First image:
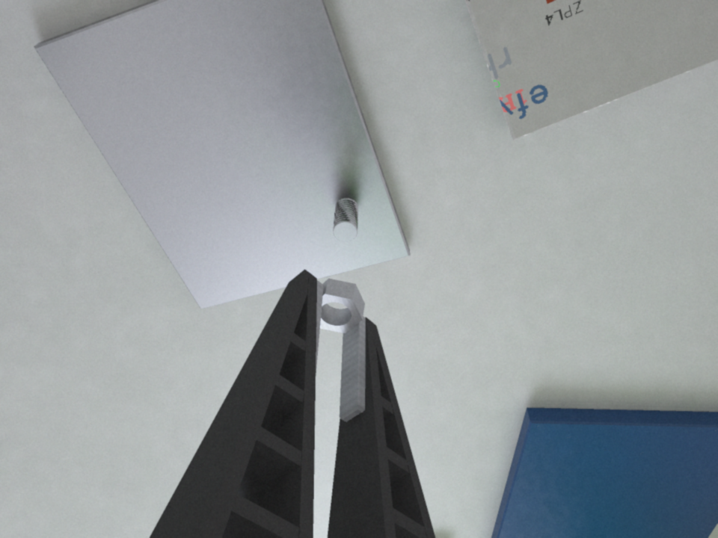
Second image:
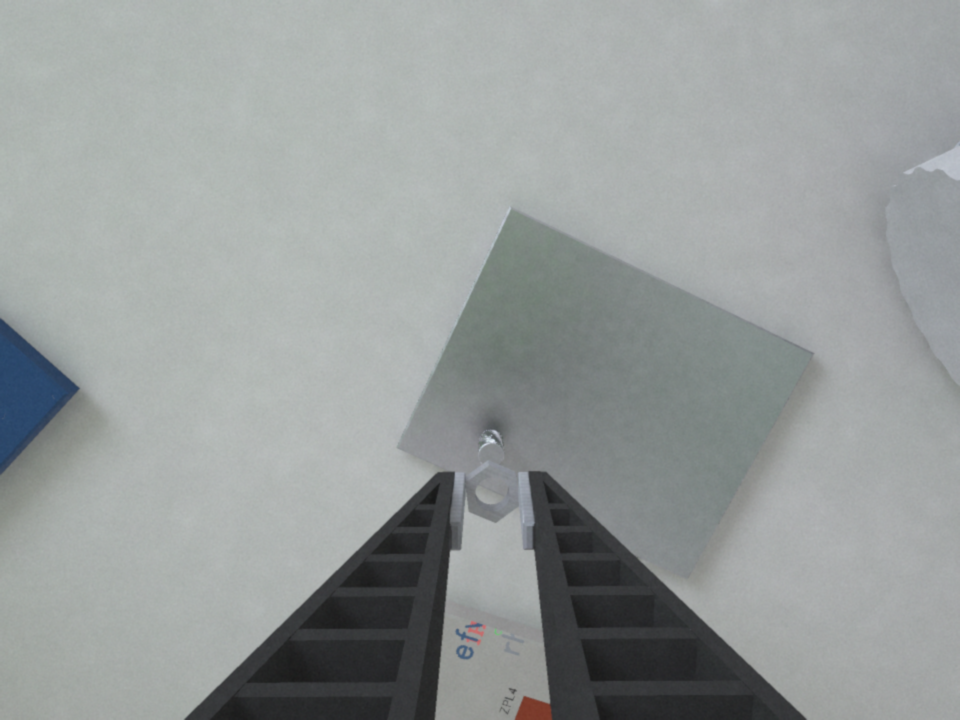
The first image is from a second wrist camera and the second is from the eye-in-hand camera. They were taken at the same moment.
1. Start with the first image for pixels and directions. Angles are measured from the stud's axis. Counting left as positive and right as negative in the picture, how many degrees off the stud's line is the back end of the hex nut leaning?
5°
